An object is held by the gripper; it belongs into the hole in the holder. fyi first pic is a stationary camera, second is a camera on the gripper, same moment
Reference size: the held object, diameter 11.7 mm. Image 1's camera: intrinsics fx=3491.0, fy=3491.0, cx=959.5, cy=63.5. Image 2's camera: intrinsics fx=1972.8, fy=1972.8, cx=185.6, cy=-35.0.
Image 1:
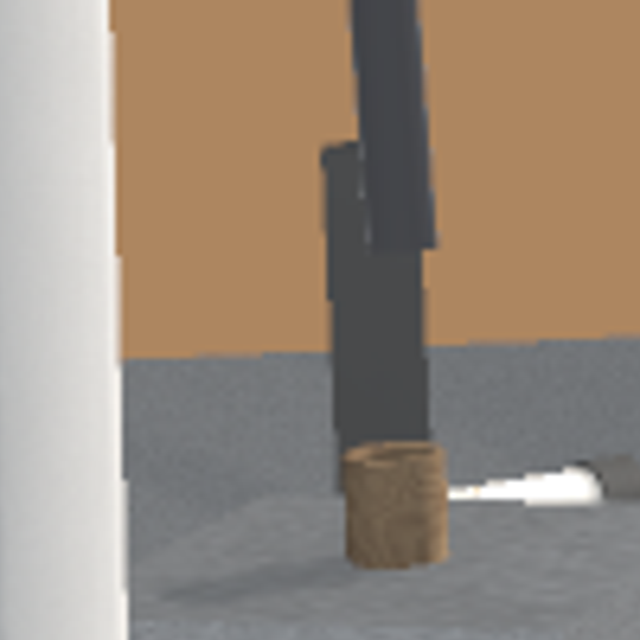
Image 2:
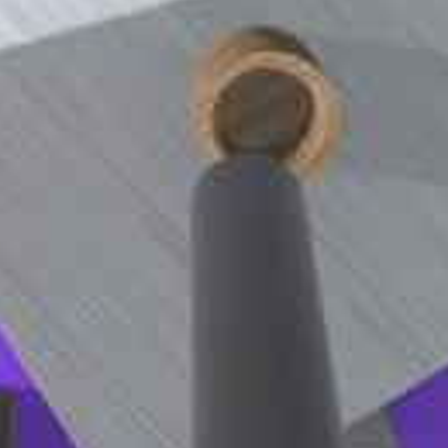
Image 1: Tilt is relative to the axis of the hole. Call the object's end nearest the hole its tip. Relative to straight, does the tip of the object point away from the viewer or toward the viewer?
toward

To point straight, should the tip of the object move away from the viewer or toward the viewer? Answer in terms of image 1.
away

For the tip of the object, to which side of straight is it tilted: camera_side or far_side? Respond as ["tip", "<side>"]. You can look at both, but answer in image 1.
["tip", "camera_side"]

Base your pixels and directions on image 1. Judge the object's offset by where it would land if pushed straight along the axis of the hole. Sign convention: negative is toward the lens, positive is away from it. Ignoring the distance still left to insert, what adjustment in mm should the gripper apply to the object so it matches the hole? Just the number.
-4.3

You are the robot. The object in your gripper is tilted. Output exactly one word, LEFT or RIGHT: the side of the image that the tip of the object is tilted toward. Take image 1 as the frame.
RIGHT

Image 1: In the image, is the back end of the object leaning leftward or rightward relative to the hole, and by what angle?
Leftward, 2°

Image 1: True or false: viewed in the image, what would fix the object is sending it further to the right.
False

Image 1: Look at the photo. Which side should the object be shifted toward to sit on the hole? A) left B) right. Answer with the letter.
A

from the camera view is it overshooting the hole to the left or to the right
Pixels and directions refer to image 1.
to the right
